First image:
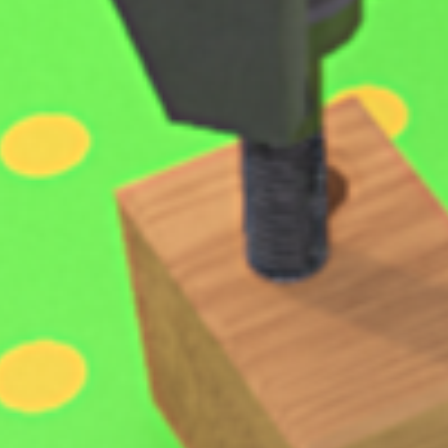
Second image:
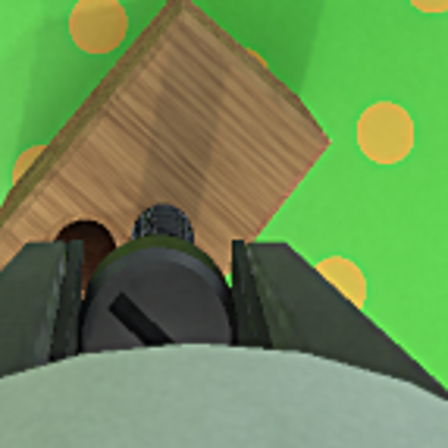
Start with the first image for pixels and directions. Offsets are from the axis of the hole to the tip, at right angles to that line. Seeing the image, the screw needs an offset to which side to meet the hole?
The right
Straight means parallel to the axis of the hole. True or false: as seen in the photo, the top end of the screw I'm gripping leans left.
False
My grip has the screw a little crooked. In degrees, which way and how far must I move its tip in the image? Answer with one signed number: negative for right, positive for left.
-4°
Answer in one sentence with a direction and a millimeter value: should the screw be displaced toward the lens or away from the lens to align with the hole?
It should be displaced 15.1 mm away from the lens.
